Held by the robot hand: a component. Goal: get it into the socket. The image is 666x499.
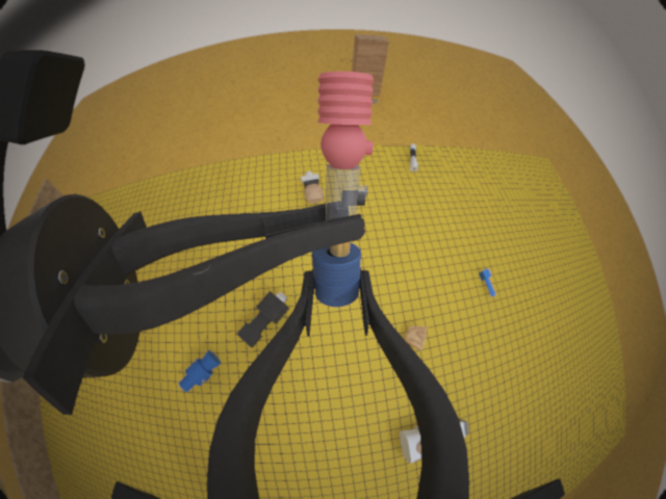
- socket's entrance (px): (336, 251)
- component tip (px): (340, 251)
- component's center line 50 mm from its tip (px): (344, 120)
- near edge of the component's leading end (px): (340, 257)
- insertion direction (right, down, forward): [0.02, 0.86, 0.50]
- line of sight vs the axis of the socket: 59.4°
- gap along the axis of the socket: 2.4 mm
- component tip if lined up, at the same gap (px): (336, 246)
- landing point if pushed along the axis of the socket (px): (340, 256)
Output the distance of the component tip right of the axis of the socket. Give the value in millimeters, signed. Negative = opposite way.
+1.4
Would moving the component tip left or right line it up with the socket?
left
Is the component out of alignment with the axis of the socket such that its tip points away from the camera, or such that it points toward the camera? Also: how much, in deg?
away, 2.3°
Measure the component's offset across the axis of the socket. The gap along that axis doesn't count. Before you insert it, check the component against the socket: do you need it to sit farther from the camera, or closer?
Farther
